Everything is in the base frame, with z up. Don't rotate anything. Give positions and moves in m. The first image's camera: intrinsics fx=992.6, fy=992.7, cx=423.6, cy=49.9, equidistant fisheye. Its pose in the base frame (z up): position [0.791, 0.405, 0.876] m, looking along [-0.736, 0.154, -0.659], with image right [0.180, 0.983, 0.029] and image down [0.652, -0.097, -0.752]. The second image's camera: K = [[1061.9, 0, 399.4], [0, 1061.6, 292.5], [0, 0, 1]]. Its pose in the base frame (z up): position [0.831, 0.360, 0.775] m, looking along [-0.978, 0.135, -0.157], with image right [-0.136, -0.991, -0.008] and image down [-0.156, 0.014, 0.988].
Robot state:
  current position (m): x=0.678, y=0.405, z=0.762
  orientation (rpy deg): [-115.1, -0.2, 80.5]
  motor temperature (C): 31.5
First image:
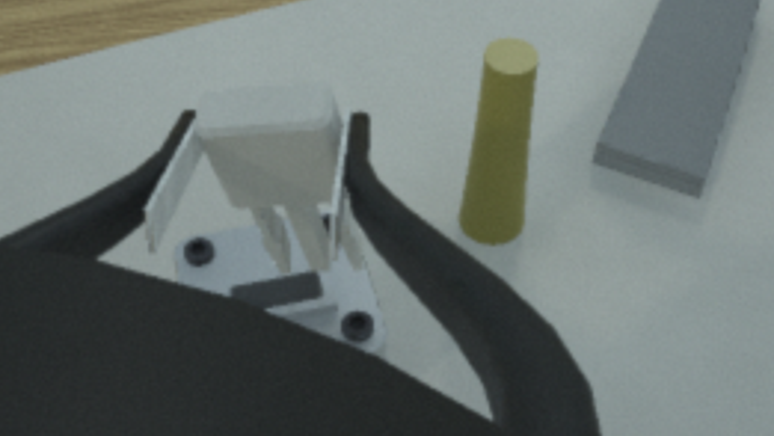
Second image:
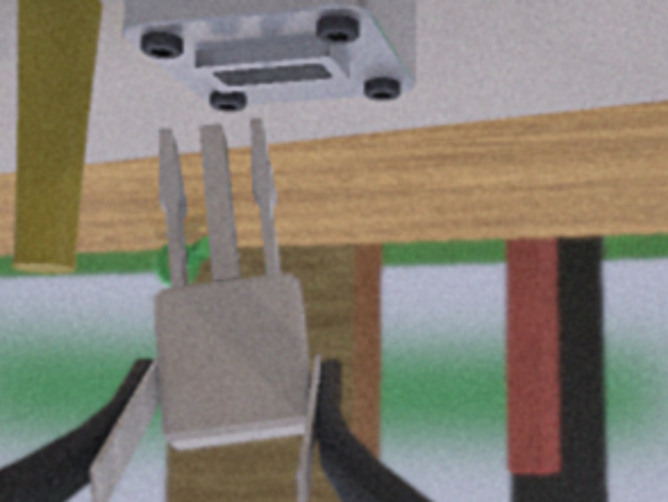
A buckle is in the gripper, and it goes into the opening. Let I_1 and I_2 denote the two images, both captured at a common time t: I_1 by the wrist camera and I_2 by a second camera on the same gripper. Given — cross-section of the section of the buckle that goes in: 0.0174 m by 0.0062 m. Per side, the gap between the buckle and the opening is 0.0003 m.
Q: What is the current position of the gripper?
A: x=0.678, y=0.405, z=0.762
